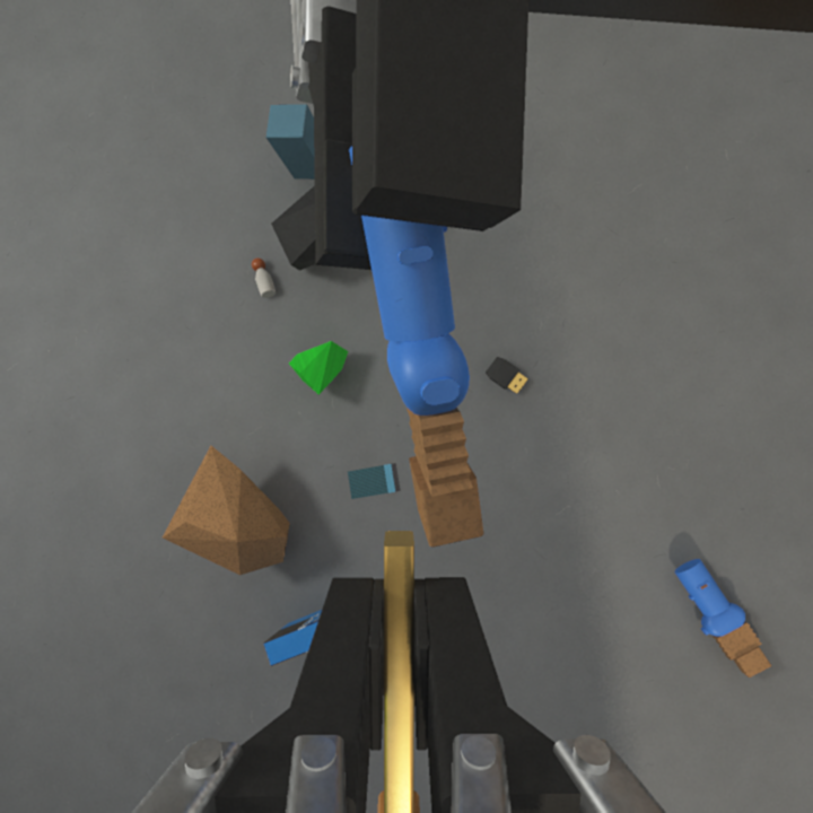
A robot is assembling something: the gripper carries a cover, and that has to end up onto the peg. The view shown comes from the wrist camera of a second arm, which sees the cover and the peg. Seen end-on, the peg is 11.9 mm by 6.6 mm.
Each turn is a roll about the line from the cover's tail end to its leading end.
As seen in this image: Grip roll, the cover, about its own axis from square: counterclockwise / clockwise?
clockwise
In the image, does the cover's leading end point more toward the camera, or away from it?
away
